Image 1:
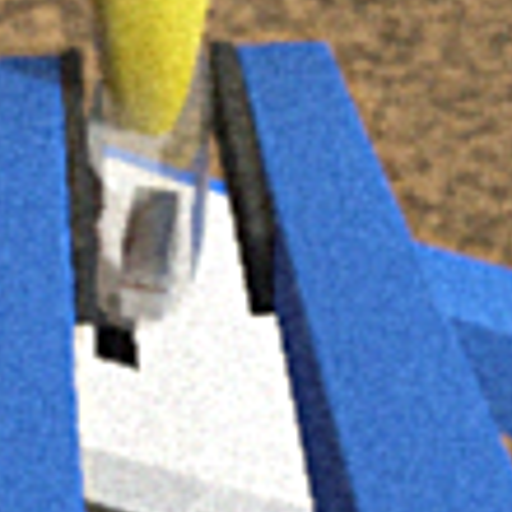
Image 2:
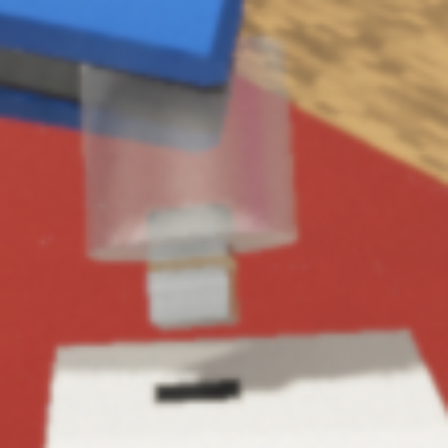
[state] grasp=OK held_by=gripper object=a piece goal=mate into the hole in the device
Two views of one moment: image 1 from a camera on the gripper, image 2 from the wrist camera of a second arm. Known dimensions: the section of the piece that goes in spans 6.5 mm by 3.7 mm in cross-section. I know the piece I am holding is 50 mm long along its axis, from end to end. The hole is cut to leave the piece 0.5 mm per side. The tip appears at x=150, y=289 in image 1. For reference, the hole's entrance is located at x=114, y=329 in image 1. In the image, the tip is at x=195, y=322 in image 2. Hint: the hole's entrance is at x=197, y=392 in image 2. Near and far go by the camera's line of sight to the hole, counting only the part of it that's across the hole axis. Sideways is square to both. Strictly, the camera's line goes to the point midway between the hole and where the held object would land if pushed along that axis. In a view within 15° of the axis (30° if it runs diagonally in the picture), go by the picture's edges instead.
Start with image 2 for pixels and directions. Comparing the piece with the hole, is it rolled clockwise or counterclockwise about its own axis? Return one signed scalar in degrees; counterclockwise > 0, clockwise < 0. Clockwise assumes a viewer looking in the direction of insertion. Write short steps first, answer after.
Across its tip, its midline runs from x=156, y=326 to x=233, y=319
Matched to the hole, that would run from x=155, y=324 to x=234, y=321
So it's rolled about 14° clockwise
Answer: -14
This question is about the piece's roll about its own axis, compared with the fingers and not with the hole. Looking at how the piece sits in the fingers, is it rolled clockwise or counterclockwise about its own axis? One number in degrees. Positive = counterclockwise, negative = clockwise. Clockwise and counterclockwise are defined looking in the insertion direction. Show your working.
Across its tip, its midline runs from x=156, y=326 to x=233, y=319
Square in the fingers, that would run from x=155, y=324 to x=234, y=321
So it's rolled about 14° clockwise
Answer: -14
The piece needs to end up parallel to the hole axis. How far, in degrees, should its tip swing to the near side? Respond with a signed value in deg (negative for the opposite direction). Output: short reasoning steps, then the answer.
If it were straight, the piece would be seen about 68° from end-on
It's seen about 99° from end-on
Its back end leans 99 - 68 = 31° to the far side, so its tip points to the near side
Answer: -31
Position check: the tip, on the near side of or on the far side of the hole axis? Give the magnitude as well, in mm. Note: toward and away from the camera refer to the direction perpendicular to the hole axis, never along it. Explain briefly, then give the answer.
Image 2: tip at x=195, y=322, hole at x=197, y=392
Image 1: tip at x=150, y=289, hole at x=114, y=329
Let g be the gap along the axis, d the offset away from image 2's camera, and s the offset to the right in image 2
s ≈ 0.0 mm
In image 2 it looks 5.7 mm out along the axis: 0.91 g + 0.41 d = 5.7
In image 1 it looks -0.1 mm across the axis (right is positive): -0.81 d - 0.59 s = -0.1
Solving: g = 6.2 mm, d = 0.1 mm
Answer: Far side, 0.1 mm
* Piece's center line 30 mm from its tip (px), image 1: x=150, y=41
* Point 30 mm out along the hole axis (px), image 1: x=312, y=122
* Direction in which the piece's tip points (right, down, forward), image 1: [0.05, 0.73, 0.68]
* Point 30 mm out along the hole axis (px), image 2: x=183, y=36
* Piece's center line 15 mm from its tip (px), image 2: x=186, y=147
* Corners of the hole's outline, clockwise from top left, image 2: x=152, y=383, x=239, y=378, x=243, y=401, x=153, y=405
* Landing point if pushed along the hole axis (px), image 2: x=197, y=391
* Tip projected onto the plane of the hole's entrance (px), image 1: x=113, y=328
